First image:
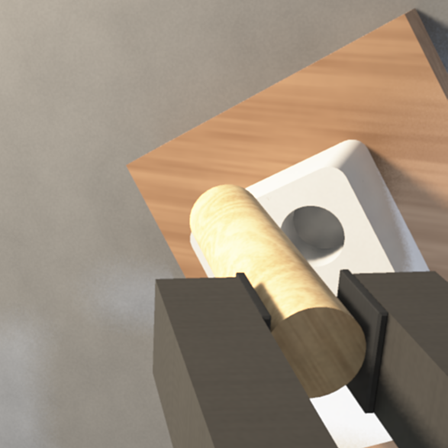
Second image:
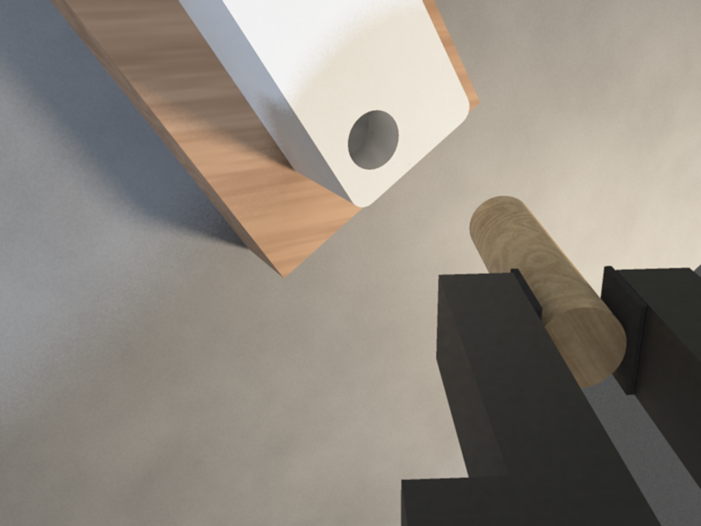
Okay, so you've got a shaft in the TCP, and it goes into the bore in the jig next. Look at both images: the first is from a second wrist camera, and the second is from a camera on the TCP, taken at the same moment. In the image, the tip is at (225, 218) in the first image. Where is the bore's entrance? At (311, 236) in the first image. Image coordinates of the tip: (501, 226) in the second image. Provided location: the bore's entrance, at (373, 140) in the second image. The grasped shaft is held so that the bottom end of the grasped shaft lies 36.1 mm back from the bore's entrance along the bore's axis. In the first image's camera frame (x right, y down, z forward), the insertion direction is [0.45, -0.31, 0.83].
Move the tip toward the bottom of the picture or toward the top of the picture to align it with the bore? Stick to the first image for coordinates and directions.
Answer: down

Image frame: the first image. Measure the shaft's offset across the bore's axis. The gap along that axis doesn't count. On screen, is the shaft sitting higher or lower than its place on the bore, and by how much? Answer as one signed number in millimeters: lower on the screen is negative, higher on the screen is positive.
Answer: +13 mm

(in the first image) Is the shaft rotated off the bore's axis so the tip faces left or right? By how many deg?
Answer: left, 29°

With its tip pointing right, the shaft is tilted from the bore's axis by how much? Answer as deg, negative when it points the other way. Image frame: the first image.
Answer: -29

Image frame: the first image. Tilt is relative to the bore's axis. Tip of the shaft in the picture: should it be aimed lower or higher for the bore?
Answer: lower

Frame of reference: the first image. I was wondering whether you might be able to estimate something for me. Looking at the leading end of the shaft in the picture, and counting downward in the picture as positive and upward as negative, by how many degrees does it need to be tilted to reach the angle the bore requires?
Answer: +2°
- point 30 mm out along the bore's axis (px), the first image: (282, 278)
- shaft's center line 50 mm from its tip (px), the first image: (300, 332)
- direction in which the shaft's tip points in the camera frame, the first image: [-0.03, -0.38, 0.92]
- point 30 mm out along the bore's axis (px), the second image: (448, 171)
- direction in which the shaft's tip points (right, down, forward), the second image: [-0.03, -0.38, 0.92]
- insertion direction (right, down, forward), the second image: [-0.51, -0.35, 0.79]
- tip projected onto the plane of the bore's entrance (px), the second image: (408, 182)
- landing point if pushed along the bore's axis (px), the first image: (269, 178)

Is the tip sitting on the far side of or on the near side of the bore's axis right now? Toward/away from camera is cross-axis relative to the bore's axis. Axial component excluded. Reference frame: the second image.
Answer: far side
